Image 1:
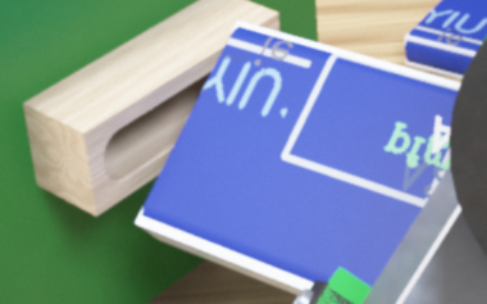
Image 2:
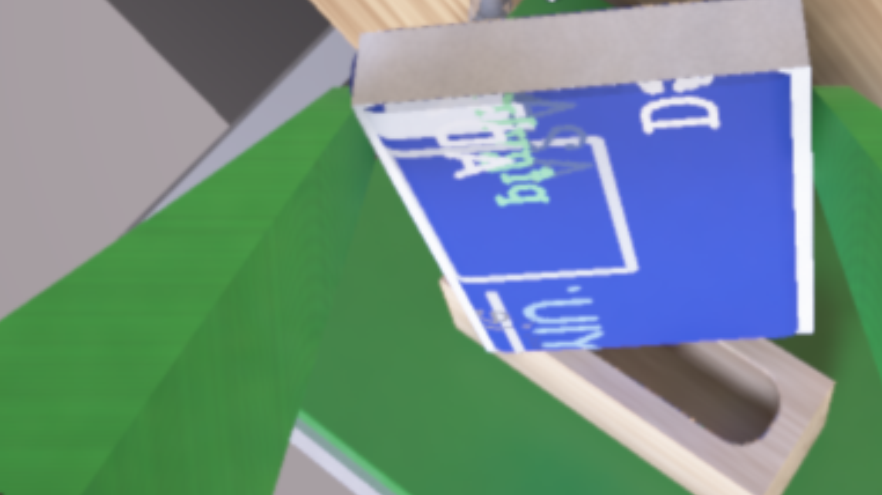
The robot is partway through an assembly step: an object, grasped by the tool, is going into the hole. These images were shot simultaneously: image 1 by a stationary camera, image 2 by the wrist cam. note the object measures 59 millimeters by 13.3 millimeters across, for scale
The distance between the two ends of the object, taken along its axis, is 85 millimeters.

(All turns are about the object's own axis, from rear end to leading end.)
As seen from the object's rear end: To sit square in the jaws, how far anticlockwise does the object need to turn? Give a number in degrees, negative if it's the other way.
0
